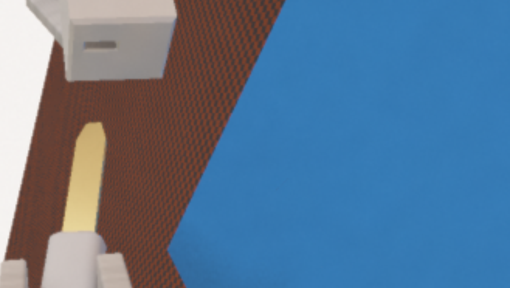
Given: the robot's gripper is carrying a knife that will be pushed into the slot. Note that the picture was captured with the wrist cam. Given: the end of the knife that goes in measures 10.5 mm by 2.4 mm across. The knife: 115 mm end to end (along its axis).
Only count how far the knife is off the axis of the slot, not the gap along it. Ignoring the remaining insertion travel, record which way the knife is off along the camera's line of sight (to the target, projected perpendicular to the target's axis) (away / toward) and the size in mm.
Away, 13 mm

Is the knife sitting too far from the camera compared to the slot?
Yes

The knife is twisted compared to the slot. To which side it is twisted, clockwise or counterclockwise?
Counterclockwise

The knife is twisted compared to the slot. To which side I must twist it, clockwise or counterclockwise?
Clockwise

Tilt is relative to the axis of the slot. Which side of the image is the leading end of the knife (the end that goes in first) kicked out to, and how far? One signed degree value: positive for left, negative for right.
-10.9°

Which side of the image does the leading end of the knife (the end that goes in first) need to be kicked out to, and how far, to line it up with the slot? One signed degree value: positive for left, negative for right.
10.9°

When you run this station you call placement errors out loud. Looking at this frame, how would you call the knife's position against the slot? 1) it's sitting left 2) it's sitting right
1

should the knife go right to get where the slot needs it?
yes

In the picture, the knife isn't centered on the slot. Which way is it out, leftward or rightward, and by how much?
Leftward, 6 mm

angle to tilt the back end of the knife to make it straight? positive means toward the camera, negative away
-5.0°
